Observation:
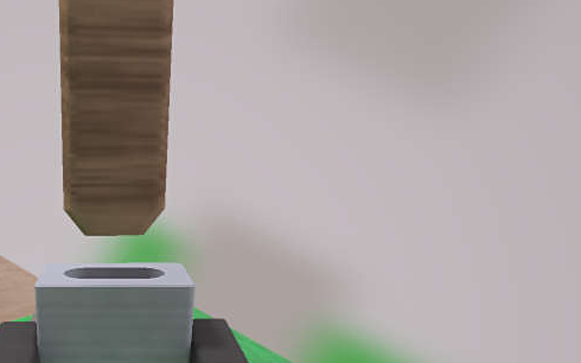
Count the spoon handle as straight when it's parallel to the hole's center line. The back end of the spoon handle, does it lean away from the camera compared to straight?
Yes
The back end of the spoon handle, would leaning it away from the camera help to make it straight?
No
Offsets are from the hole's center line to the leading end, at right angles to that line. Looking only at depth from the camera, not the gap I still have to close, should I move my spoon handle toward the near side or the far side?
Toward the far side.
